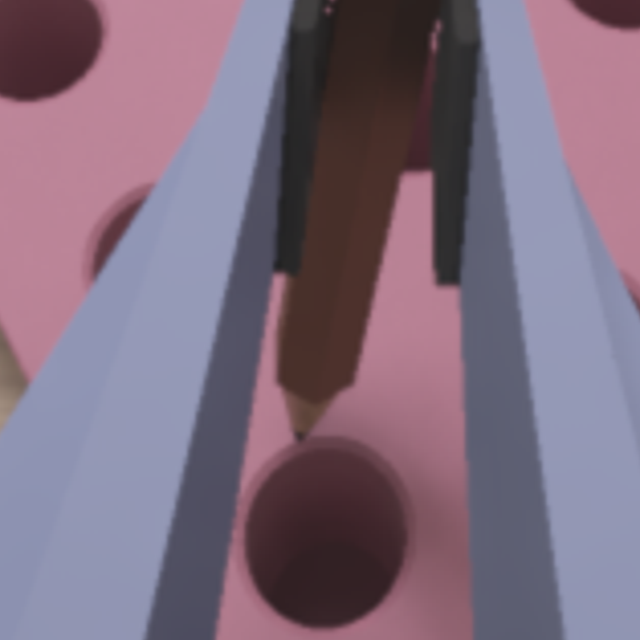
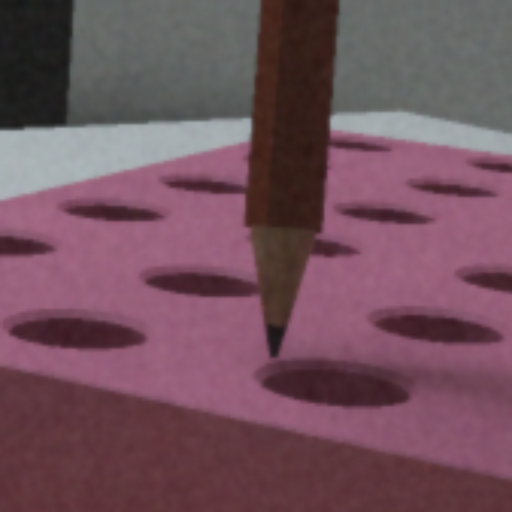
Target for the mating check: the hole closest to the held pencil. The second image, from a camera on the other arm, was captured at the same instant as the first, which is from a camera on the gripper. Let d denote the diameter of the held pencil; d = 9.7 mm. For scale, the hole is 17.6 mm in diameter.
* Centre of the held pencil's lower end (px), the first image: (299, 438)
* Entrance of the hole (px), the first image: (325, 533)
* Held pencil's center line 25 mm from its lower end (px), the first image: (324, 311)
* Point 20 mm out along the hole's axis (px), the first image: (320, 483)
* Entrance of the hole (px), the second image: (336, 382)
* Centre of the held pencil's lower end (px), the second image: (273, 357)
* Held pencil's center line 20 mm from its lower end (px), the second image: (285, 193)
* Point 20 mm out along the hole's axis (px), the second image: (351, 215)
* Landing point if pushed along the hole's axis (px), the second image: (273, 362)
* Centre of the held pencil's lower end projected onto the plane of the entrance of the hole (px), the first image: (299, 440)

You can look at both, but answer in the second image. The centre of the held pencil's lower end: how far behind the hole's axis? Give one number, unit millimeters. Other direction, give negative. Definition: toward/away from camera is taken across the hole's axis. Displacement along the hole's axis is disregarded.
6

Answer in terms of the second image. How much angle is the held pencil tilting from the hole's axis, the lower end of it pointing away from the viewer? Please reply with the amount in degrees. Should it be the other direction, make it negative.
-15

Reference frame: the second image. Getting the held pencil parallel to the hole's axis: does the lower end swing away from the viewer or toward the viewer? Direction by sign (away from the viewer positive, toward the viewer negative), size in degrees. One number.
15

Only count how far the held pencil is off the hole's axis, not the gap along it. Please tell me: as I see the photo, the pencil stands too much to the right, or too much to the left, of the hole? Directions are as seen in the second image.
Too much to the left

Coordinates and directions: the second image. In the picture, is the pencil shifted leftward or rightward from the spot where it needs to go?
It's shifted leftward.

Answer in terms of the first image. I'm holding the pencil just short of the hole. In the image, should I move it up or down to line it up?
down
